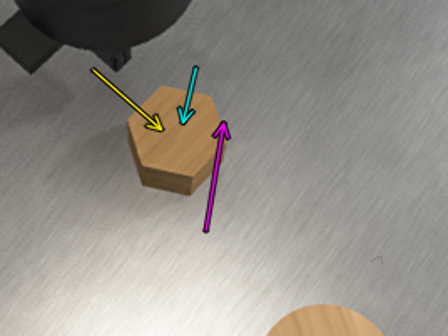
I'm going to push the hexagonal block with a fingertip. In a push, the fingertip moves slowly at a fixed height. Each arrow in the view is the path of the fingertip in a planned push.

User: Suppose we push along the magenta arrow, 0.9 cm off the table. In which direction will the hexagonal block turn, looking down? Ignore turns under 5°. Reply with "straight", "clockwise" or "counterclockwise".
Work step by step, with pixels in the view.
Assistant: The push goes from (205, 230) to (223, 123).
In the view, it goes mostly up.
The center of mass is at (176, 141). Projected to the push's height, it's at (175, 145).
The push's line passes right of the center of mass.
Pushing up, right of the center of mass, turns it counterclockwise.
Answer: counterclockwise
